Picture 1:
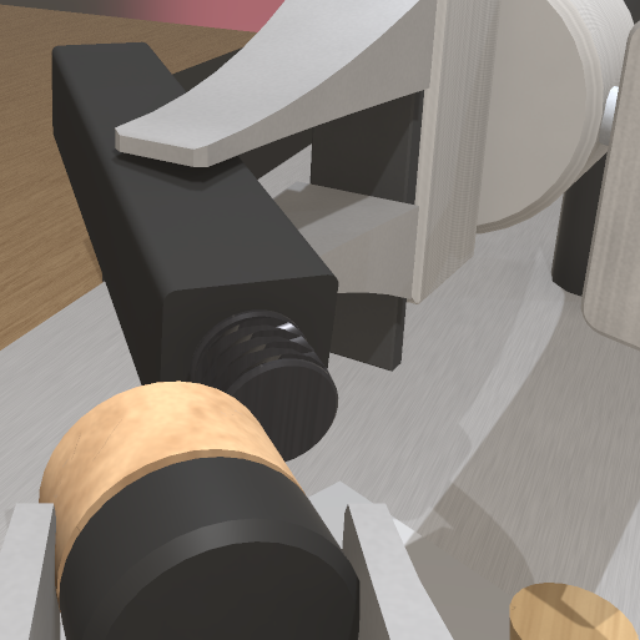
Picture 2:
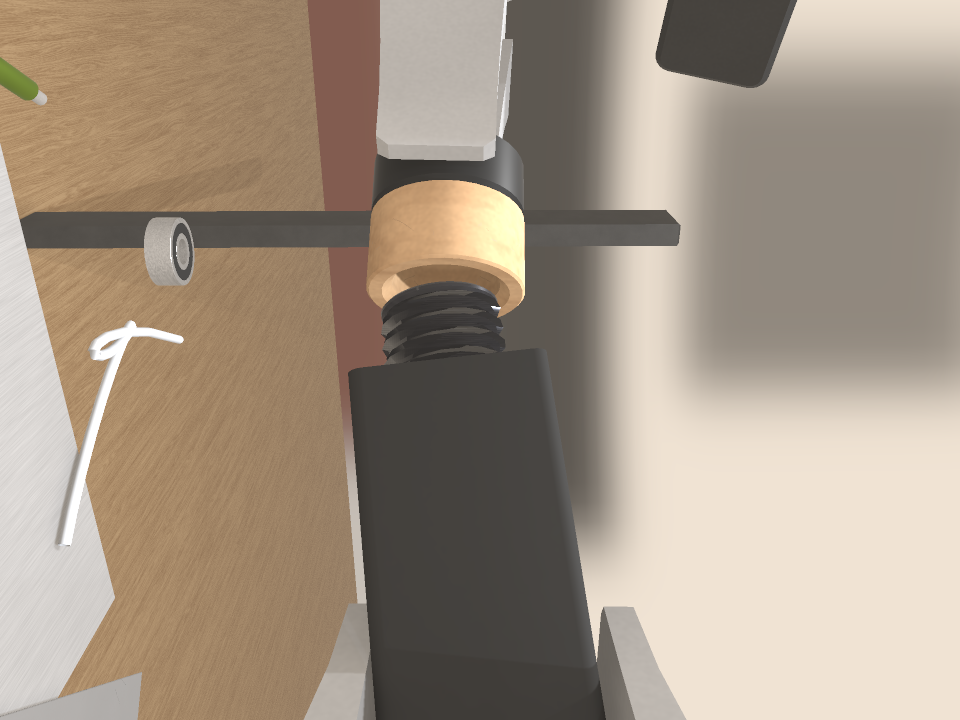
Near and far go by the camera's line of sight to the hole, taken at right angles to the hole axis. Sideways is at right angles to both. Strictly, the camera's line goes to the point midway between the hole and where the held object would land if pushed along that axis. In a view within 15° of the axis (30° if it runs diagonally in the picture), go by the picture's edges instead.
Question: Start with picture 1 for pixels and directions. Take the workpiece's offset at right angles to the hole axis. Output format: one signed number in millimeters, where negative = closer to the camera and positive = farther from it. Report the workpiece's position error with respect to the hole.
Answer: 7.8
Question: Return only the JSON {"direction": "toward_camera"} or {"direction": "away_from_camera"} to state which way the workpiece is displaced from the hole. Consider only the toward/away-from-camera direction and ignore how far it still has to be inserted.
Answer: {"direction": "away_from_camera"}
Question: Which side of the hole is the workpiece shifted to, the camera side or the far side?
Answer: The far side, 7.8 mm.
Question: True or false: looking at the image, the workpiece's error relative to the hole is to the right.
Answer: True
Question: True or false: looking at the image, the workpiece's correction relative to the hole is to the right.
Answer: False
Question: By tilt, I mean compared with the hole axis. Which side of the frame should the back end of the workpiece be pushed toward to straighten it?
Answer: Left
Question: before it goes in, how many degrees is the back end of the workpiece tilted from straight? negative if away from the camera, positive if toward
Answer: +7°
